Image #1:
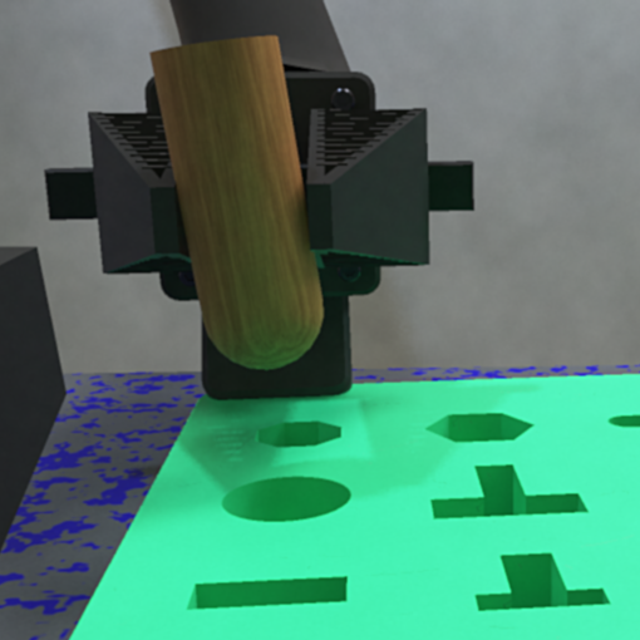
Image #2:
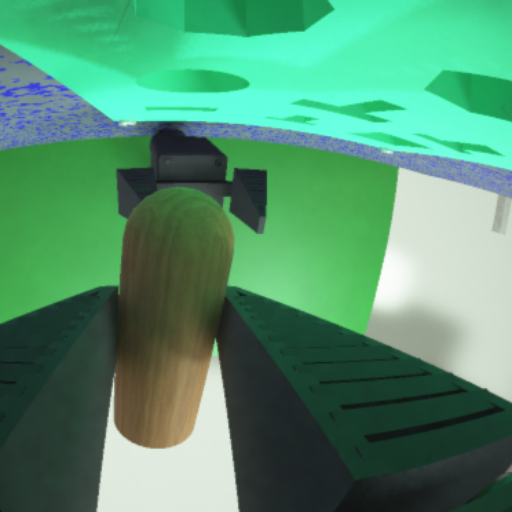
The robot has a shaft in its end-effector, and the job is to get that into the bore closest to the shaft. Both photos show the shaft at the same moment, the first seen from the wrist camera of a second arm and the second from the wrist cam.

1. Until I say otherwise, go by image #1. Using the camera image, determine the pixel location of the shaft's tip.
[273, 365]

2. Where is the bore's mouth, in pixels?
[286, 497]

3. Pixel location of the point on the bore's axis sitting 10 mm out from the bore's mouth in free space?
[283, 441]

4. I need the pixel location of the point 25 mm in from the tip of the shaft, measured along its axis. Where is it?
[246, 221]

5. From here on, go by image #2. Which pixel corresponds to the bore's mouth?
[192, 82]

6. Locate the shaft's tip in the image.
[186, 188]

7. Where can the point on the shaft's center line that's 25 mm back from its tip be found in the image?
[168, 316]

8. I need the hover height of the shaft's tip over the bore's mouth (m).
0.021

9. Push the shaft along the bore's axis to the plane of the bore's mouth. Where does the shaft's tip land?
[187, 72]

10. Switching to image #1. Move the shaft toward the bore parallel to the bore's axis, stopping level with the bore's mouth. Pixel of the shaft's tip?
[280, 481]

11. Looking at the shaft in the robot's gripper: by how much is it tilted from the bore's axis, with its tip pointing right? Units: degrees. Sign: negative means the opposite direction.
7

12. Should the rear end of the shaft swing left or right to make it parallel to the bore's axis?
Right

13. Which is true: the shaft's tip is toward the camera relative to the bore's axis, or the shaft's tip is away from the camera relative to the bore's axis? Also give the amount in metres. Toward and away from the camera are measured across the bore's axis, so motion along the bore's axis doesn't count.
0.009 m away

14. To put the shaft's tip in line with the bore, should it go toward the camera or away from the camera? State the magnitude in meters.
0.009 m toward

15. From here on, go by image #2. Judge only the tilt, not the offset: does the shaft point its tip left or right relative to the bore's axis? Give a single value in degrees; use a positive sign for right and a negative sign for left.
7

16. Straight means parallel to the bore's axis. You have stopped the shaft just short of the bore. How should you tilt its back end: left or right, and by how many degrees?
Right, 7°
